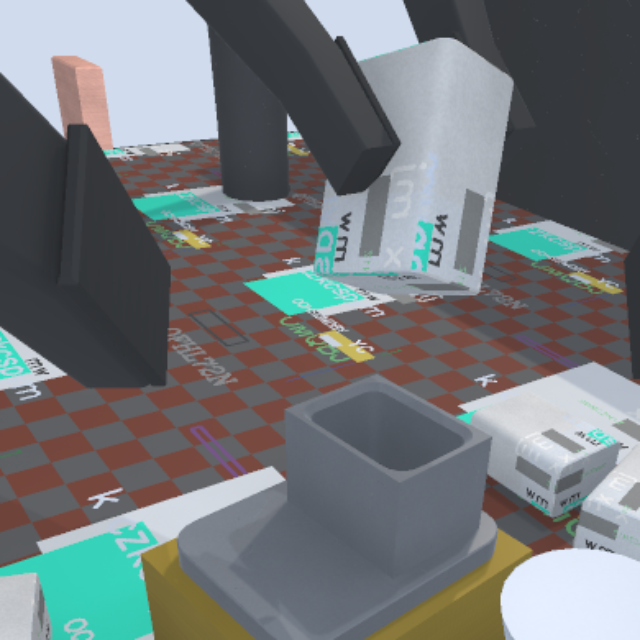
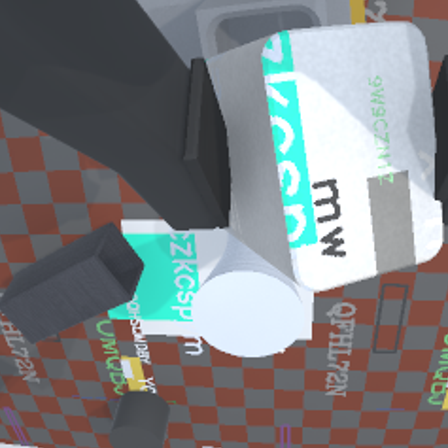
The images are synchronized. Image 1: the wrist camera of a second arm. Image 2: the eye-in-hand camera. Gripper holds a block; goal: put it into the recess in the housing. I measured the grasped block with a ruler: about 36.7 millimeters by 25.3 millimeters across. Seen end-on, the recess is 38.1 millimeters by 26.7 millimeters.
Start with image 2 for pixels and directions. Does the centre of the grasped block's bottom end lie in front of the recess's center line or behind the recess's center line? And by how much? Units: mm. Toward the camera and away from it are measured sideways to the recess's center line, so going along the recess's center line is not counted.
0 mm
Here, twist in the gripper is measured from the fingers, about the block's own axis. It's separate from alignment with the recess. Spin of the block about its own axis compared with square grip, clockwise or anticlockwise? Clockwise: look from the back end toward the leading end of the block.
Anticlockwise
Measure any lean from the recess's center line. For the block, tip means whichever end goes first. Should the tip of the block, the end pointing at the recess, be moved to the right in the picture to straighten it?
Yes
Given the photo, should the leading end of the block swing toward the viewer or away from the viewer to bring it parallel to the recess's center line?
Toward
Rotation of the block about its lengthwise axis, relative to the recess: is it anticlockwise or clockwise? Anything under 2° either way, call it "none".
none
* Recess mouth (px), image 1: (387, 422)
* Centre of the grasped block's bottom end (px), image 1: (394, 284)
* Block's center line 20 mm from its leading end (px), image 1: (407, 200)
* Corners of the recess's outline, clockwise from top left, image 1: (304, 410), (376, 382), (472, 435), (400, 470)
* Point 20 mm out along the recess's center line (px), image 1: (390, 355)
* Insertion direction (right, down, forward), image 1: [-0.05, 0.81, 0.58]
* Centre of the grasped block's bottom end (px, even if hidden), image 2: (256, 137)
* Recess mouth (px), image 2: (269, 81)
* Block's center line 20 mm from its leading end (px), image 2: (289, 142)
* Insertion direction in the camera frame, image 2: [-0.01, -0.64, 0.77]
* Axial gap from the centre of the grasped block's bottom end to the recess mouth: 39 mm
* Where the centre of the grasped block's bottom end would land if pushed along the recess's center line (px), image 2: (268, 82)
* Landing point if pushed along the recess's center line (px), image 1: (386, 423)
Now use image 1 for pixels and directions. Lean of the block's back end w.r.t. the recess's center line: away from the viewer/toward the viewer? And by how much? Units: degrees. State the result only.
30° away
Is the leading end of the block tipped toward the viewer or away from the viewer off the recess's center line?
Toward
